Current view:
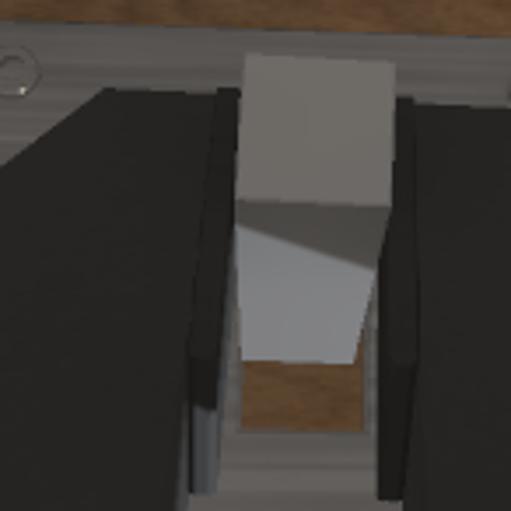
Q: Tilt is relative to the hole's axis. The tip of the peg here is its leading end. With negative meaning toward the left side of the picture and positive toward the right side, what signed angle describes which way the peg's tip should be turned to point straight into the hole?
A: -2°
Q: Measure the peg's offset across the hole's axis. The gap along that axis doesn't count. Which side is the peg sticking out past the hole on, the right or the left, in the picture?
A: left
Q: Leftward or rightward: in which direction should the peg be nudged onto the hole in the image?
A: Rightward
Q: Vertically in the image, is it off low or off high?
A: High
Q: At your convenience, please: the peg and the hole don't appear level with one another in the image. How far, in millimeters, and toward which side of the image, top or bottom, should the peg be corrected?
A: Toward the bottom, 4 mm
